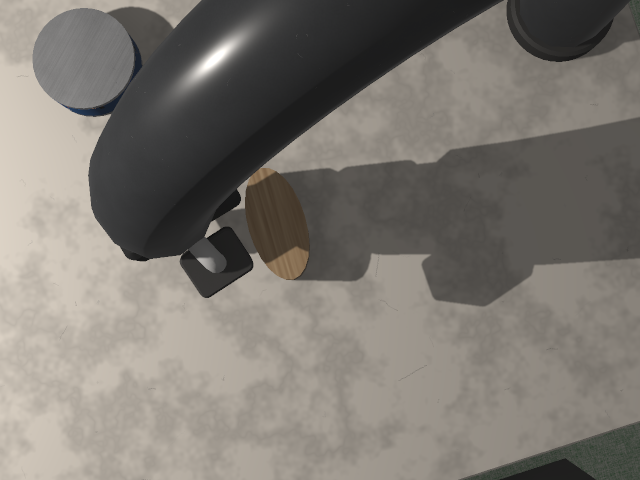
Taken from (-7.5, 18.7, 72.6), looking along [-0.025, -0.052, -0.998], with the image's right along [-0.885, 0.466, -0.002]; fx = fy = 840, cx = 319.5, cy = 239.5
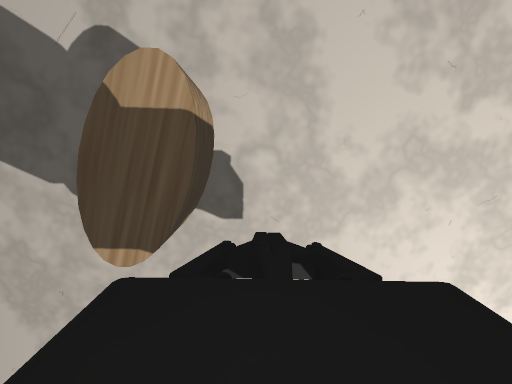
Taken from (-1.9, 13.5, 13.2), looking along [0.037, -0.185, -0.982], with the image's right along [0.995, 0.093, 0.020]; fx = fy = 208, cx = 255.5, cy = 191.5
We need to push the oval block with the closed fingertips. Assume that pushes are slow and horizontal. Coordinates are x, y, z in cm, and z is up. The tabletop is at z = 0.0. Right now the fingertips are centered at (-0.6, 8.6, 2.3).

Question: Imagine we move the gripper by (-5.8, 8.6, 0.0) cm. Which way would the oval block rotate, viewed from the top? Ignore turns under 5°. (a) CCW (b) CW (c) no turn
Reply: a

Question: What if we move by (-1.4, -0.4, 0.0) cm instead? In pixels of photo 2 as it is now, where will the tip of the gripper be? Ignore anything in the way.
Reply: (242, 247)
